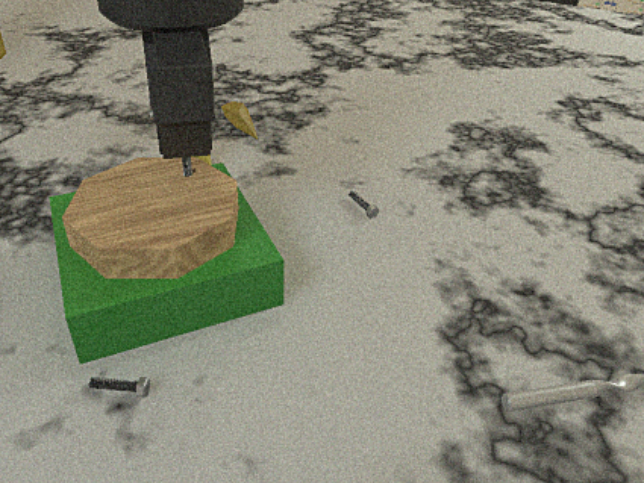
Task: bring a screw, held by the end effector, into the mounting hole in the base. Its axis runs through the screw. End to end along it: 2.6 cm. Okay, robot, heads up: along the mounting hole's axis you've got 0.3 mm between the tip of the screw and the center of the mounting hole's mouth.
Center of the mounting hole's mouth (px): (189, 170)
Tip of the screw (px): (188, 174)
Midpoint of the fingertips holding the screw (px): (185, 143)
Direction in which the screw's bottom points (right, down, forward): [-0.01, 0.86, 0.51]
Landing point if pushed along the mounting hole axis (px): (188, 175)
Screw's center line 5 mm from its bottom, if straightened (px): (187, 167)
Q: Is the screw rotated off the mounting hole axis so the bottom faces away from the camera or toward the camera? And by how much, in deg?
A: Hard to tell from this view: probably between 17° toward and 23° away. A closer look or another angle would help.
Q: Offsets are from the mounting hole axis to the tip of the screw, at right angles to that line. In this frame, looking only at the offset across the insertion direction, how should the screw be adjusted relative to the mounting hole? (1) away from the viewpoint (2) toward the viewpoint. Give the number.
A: 1
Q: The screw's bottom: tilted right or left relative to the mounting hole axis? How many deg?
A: 1° left
